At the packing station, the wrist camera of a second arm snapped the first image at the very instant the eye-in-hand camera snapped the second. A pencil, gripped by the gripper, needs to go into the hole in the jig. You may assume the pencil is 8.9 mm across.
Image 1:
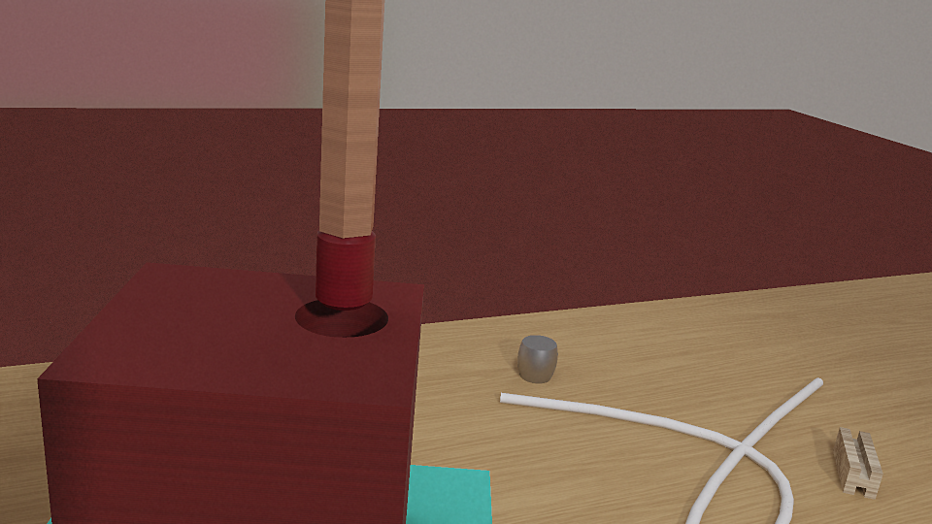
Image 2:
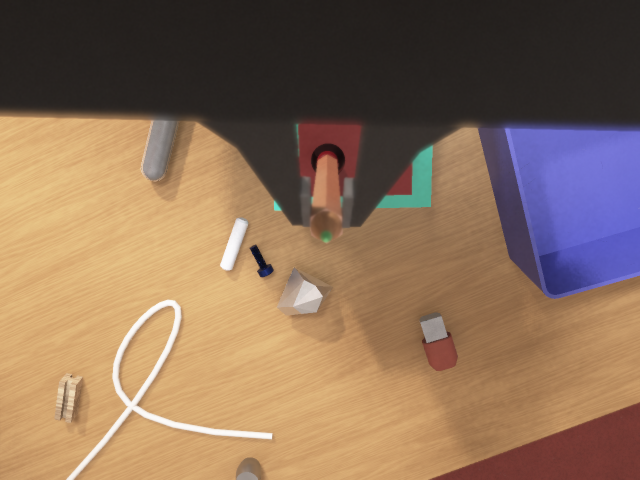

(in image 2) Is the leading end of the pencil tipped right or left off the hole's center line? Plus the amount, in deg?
0°
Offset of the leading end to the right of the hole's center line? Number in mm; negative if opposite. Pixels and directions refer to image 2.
-0.2
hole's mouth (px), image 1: (342, 316)
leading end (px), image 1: (343, 301)
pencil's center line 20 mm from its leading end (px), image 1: (348, 179)
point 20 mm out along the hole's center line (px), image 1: (346, 197)
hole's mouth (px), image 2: (328, 160)
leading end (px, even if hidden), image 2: (327, 161)
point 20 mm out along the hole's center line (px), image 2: (327, 167)
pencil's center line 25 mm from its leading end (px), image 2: (327, 170)
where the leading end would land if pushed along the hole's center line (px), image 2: (327, 160)
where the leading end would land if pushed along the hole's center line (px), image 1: (343, 317)
